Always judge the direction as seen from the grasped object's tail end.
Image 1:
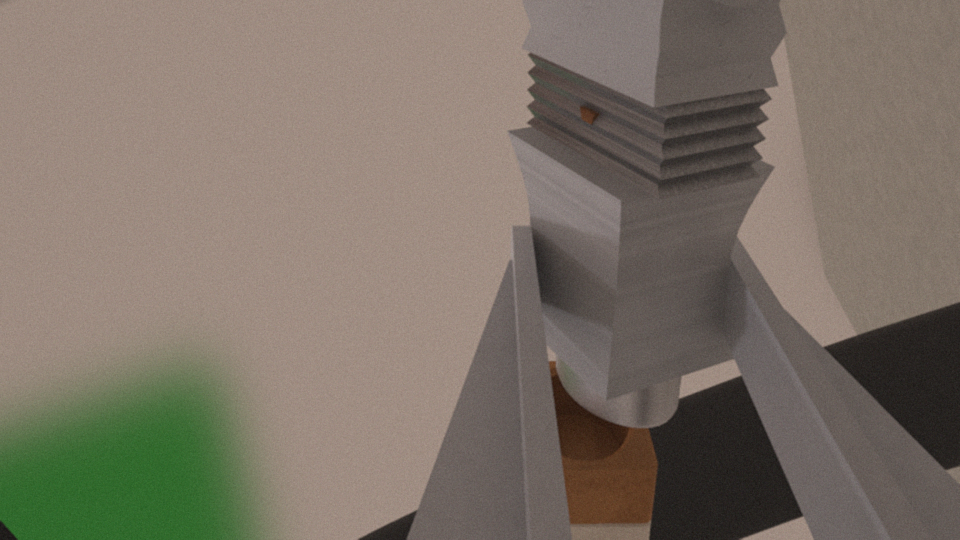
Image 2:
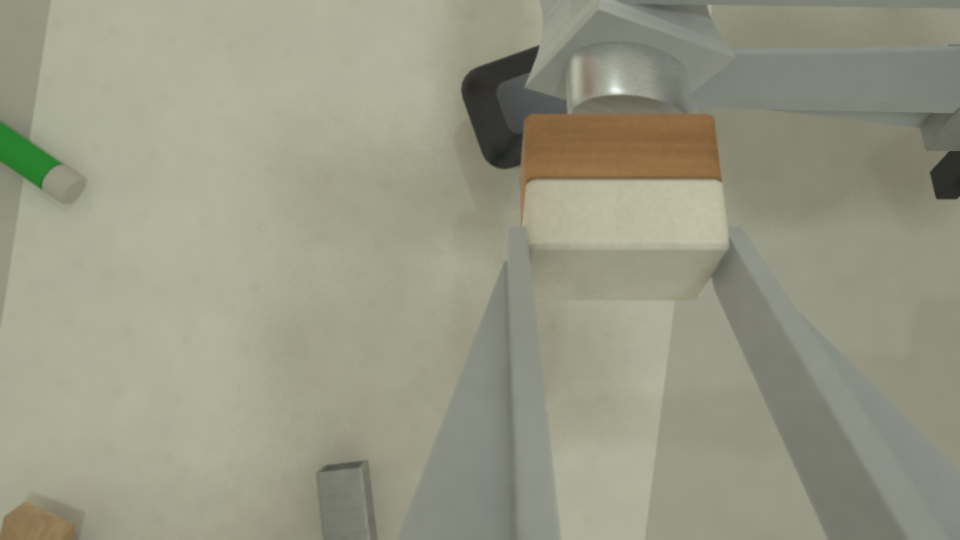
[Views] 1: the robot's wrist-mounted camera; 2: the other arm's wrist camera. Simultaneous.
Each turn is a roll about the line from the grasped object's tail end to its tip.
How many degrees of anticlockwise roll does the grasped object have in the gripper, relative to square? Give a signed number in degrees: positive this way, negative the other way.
27
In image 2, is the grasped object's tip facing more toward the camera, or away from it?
toward
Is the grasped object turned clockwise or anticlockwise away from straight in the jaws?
anticlockwise
